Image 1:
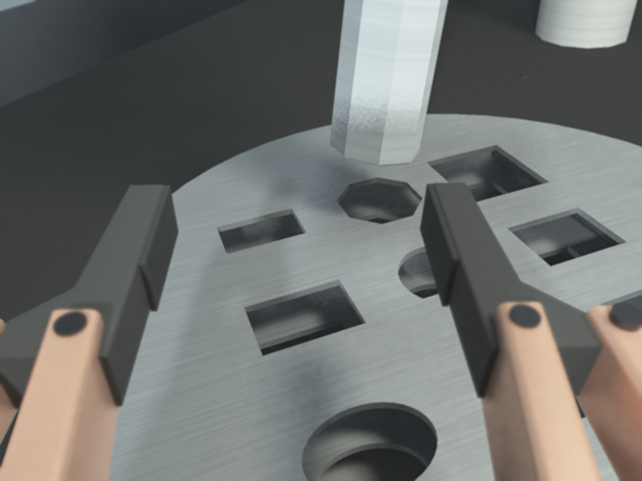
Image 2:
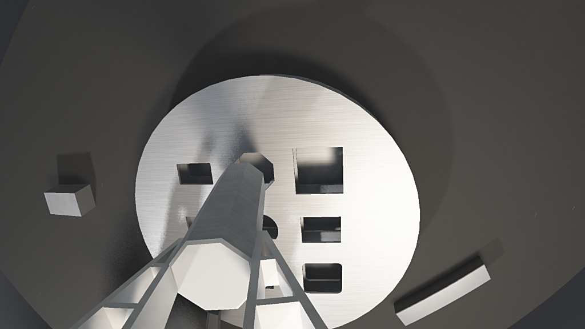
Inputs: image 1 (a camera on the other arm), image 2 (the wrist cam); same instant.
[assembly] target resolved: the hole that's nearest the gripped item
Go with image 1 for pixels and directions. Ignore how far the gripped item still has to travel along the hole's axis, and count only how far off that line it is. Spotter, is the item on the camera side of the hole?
Yes

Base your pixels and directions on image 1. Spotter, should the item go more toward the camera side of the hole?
No

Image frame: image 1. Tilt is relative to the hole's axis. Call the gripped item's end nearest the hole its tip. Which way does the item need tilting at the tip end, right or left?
Right

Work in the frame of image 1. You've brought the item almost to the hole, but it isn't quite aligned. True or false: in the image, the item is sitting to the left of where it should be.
True

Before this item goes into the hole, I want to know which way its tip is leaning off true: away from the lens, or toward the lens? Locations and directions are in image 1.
Toward the lens
